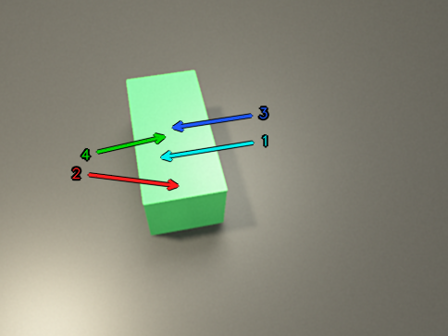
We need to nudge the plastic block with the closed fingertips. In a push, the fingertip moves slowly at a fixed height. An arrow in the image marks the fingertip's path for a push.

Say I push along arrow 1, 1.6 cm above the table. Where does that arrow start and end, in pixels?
From (252, 142) to (162, 157)

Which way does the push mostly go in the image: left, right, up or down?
left

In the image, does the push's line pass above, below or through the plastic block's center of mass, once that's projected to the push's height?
Through it

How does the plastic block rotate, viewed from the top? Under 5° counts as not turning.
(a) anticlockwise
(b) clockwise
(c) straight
c
